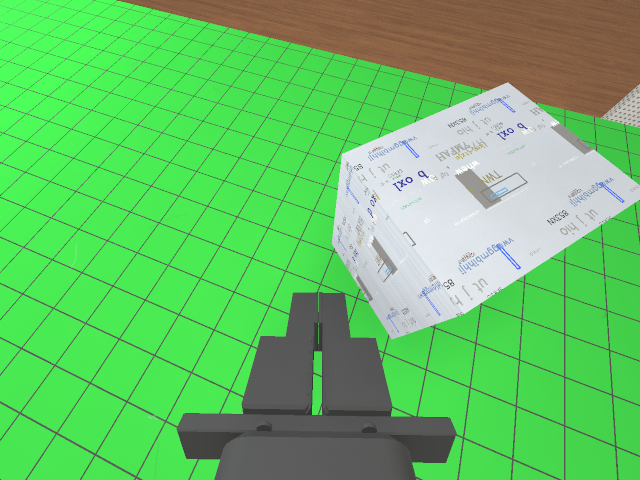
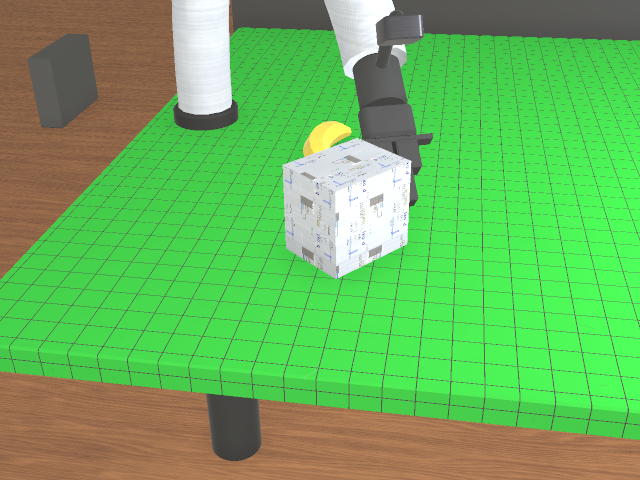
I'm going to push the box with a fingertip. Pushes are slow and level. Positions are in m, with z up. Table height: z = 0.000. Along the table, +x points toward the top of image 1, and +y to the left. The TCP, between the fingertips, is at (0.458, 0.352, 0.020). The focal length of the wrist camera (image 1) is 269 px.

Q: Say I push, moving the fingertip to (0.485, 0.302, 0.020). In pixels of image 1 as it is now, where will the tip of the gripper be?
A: (396, 261)

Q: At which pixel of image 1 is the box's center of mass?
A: (443, 226)

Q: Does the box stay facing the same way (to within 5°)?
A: Yes

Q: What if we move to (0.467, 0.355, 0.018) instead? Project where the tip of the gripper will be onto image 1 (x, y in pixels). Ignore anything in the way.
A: (314, 291)

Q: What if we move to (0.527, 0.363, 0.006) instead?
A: (304, 215)

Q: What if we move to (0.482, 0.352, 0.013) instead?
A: (318, 270)
